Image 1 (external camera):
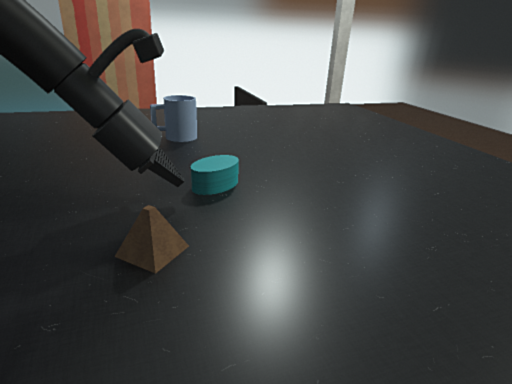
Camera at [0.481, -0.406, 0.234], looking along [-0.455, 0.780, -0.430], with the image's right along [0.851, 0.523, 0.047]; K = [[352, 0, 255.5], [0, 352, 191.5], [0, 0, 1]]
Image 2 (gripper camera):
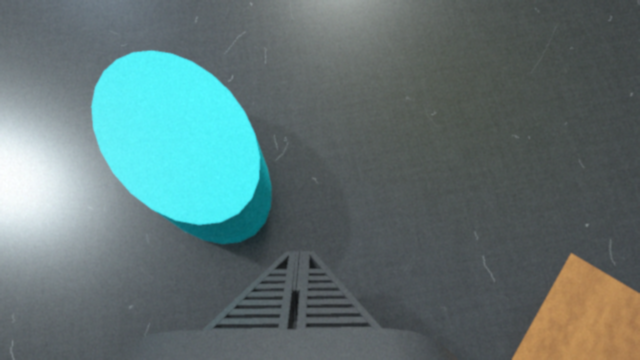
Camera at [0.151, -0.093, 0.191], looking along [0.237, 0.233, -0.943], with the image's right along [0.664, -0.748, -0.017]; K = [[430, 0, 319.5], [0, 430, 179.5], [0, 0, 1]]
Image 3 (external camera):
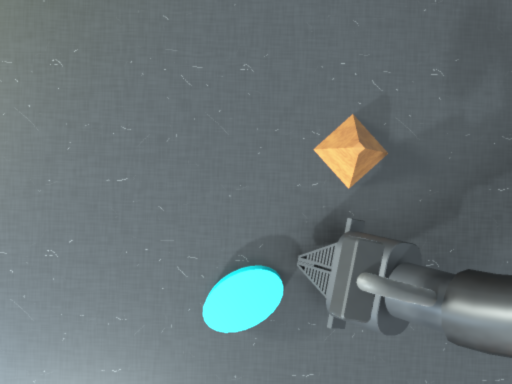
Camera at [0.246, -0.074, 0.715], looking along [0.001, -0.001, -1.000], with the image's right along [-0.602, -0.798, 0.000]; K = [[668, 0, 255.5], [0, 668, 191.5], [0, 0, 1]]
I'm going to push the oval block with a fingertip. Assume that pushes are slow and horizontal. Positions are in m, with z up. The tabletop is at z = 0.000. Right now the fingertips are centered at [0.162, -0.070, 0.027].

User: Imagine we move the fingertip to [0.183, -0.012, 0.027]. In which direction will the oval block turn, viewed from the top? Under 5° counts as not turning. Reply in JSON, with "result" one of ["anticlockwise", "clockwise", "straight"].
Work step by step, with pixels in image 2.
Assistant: The push goes from [300, 266] to [232, 136].
In image 2, it goes mostly up.
The center of mass is at [188, 149]. Projected to the push's height, it's at [181, 141].
The push's line passes right of the center of mass.
Pushing up, right of the center of mass, turns it counterclockwise.
Answer: {"result": "anticlockwise"}

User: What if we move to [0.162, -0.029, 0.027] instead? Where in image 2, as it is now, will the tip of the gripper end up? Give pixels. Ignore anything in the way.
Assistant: [224, 197]

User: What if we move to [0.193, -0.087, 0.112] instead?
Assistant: [441, 146]

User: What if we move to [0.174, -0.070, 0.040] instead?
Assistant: [320, 235]

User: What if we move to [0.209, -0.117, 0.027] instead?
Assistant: [477, 256]

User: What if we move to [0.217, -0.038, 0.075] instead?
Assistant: [333, 48]

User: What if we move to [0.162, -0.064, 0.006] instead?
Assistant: [293, 264]
